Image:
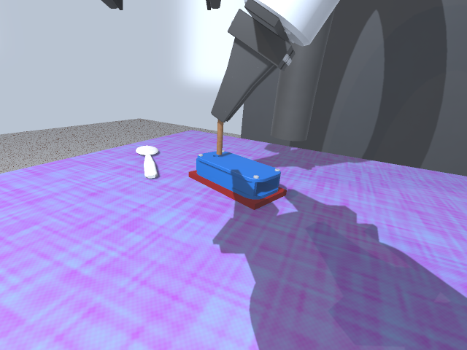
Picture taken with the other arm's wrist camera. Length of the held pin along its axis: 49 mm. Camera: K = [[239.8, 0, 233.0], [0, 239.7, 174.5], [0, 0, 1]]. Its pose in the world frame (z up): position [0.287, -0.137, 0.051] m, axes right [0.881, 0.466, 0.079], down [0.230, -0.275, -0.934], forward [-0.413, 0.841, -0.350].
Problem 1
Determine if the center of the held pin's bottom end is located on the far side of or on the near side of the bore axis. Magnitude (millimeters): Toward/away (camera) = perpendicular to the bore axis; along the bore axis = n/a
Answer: Can't tell exactly from this view: probably between 6.0 mm to the near side and 10.0 mm to the far side. A closer look or another angle would help.
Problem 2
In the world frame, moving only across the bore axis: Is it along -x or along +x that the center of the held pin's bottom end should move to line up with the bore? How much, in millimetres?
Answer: -x, 3.2 mm
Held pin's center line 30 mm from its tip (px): [220, 123]
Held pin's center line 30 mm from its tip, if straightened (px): [221, 123]
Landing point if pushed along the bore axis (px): [219, 156]
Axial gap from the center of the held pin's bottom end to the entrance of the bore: 2.8 mm
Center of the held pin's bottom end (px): [219, 153]
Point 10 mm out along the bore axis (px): [216, 146]
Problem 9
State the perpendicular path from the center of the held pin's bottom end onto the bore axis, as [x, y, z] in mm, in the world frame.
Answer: [-3.2, -0.7, 0.0]
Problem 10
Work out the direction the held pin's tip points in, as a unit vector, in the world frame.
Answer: [-0.03, 0.09, -1.00]
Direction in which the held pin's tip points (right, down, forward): [-0.06, 0.90, 0.44]
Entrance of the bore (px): [216, 156]
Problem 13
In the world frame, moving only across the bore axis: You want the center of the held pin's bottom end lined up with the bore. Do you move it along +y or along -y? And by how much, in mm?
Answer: -y, 0.7 mm
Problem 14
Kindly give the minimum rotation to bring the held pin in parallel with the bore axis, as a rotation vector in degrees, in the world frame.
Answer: [-5, -2, 0]
